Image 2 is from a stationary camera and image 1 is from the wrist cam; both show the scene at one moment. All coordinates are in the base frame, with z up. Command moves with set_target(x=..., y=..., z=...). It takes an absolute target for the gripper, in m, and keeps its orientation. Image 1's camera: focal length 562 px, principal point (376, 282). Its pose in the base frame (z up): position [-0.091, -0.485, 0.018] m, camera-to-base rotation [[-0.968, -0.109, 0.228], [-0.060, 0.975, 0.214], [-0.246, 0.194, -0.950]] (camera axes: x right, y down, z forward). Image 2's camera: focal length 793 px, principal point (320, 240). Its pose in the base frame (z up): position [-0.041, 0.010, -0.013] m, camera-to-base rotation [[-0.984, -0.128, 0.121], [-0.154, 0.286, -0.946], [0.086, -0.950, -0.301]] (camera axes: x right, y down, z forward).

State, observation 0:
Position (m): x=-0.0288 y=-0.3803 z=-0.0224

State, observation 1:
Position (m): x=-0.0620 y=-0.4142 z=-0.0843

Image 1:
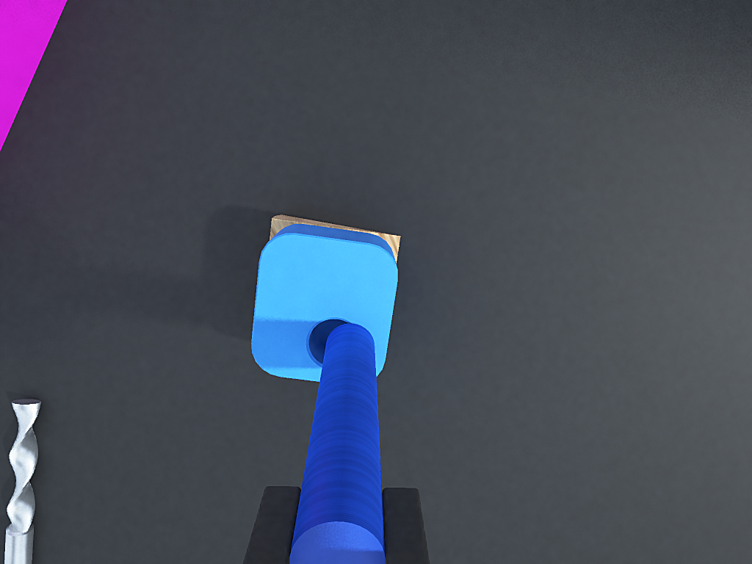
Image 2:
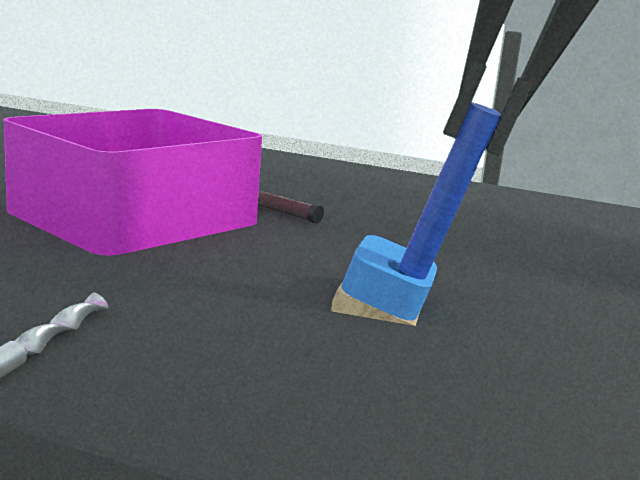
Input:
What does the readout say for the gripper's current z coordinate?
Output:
-0.0843 m
